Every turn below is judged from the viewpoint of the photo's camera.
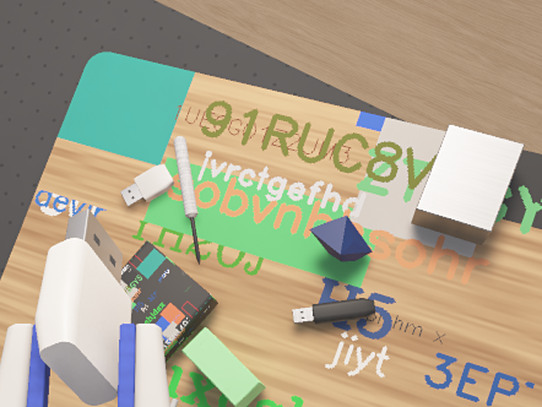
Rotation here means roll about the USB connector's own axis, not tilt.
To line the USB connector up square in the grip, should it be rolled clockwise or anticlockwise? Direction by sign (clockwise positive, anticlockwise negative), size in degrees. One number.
+29
